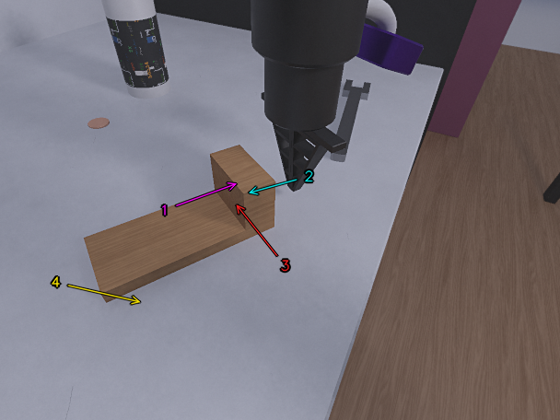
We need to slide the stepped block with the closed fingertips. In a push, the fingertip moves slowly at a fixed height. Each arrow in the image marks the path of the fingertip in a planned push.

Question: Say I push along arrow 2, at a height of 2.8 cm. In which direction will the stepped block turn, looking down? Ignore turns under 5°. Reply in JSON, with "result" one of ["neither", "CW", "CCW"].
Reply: {"result": "neither"}
